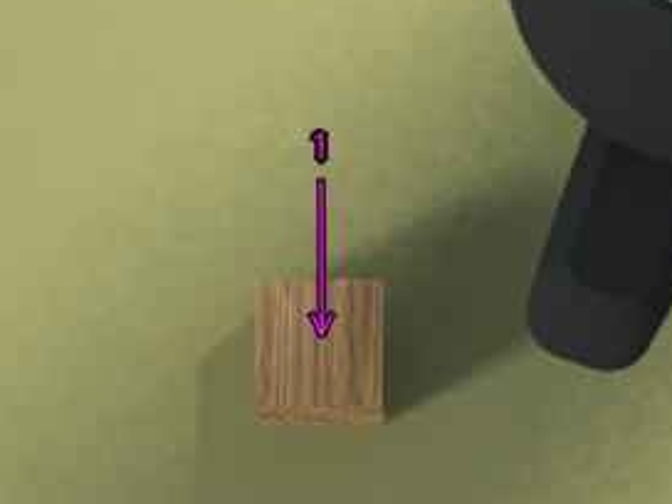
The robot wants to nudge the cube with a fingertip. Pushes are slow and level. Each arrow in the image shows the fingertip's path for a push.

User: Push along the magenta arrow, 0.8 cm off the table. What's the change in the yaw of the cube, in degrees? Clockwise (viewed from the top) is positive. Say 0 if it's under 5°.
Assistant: 0
